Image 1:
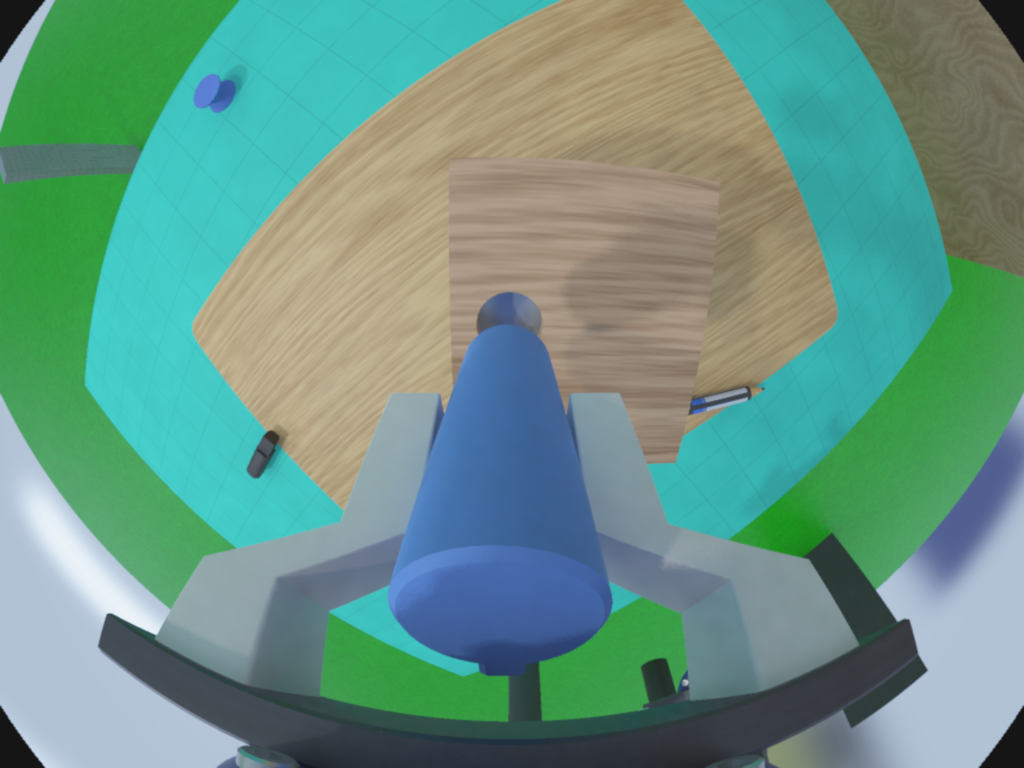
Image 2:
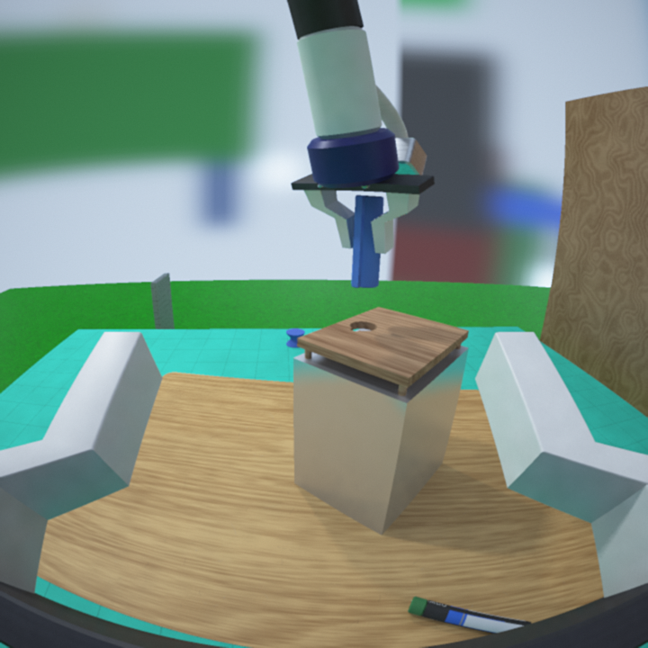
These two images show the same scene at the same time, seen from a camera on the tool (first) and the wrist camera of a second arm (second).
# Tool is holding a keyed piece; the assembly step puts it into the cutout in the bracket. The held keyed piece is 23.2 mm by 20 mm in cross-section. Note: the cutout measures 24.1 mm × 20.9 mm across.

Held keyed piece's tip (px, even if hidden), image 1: [507, 365]
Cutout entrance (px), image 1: [509, 325]
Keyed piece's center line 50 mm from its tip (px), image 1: [502, 517]
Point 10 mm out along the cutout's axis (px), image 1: [509, 333]
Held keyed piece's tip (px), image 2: [364, 285]
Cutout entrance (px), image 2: [363, 326]
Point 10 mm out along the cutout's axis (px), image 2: [364, 313]
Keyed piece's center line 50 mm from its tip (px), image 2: [368, 216]
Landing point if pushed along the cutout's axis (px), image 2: [361, 326]
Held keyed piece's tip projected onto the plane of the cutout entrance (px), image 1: [508, 330]
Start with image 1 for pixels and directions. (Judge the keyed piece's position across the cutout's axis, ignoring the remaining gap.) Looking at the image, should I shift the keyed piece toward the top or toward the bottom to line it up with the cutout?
Shift it toward the top of the image.
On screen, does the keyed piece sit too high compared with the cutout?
No
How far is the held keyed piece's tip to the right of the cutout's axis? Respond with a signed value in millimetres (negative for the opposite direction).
-0.4
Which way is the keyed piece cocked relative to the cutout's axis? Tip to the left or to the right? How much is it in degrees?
0 degrees
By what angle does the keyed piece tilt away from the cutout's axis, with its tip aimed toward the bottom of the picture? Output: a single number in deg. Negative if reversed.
0
